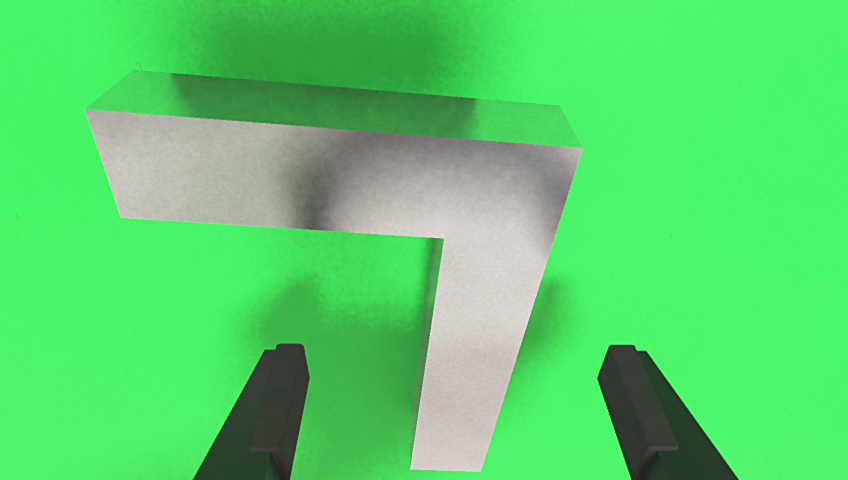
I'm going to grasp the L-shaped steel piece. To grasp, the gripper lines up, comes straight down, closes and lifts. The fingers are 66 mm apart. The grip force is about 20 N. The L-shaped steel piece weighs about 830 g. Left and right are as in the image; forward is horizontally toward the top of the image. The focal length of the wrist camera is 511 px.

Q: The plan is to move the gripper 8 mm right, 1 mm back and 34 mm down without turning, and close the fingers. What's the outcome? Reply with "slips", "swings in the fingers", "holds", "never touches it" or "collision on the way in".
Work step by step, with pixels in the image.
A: Open fingertips: (356, 263) and (594, 265)
Their height above the table: 6 mm
Way in: clear.
The fingers overlap it by 15 mm from their tips.
Width at the pads: 25 mm
Once gripped, the pads press on it head-on.
Weight: about 830 g
Center of mass: (416, 273), 16 mm horizontally from the middle of where it's gripped
The pads can hold that.
Answer: holds

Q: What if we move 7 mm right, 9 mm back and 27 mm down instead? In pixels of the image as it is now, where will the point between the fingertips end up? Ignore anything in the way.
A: (472, 303)

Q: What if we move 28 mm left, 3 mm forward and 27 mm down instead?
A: (341, 270)

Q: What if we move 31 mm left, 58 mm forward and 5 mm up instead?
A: (262, 138)
